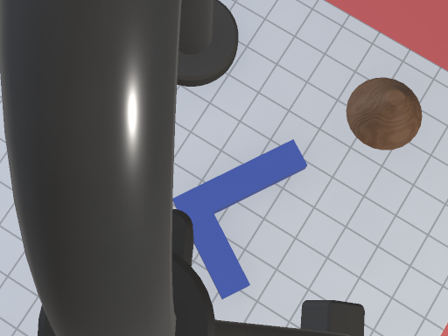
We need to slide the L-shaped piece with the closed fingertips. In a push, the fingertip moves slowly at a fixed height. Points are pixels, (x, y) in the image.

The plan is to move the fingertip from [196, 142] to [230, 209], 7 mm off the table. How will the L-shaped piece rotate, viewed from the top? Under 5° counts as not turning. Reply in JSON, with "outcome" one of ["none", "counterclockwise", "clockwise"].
{"outcome": "none"}
